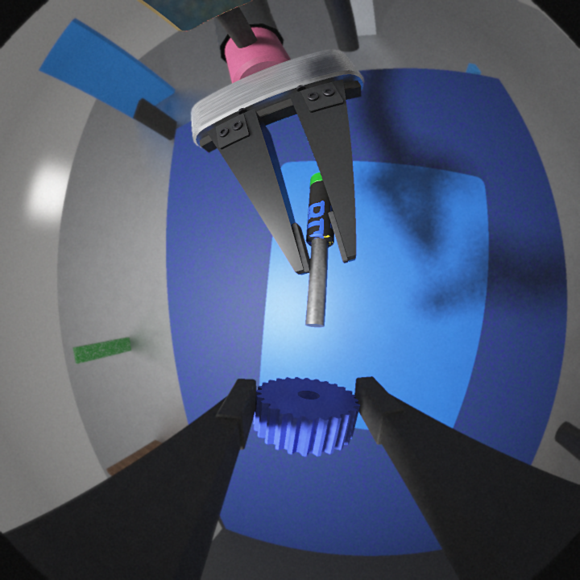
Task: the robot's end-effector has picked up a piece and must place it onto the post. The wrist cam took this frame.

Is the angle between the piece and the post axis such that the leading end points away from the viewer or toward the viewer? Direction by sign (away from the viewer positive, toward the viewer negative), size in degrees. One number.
-17
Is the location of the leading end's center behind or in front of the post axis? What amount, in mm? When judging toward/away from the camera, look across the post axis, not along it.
Can't tell exactly from this view: probably between 7.0 mm in front and 3.0 mm behind. A closer look or another angle would help.
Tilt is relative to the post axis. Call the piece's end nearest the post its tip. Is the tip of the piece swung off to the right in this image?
Yes.
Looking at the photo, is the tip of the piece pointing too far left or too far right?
It's pointing too far right.
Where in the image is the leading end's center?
(308, 394)
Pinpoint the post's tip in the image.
(314, 325)
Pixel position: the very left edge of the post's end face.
(305, 324)
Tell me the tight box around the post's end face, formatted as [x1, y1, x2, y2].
[305, 323, 324, 327]
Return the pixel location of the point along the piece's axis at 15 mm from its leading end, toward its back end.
(303, 426)
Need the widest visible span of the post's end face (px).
19 px
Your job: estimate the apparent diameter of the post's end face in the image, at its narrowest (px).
3 px
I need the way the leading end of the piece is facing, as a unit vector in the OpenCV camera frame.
[0.11, -0.99, 0.03]
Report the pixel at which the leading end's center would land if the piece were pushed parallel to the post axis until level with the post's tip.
(314, 325)
